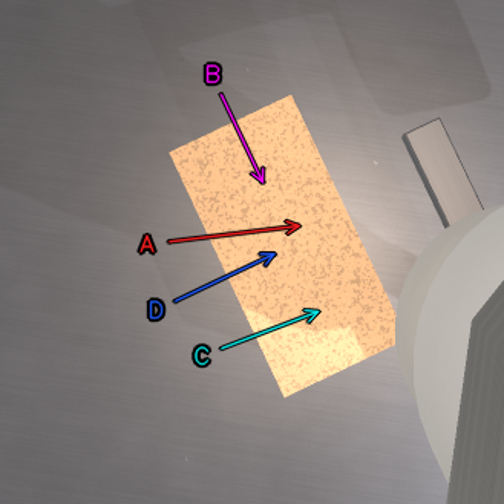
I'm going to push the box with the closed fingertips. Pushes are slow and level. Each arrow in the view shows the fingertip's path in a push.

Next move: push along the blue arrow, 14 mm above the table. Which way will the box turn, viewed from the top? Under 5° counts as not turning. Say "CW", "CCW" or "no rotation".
no rotation
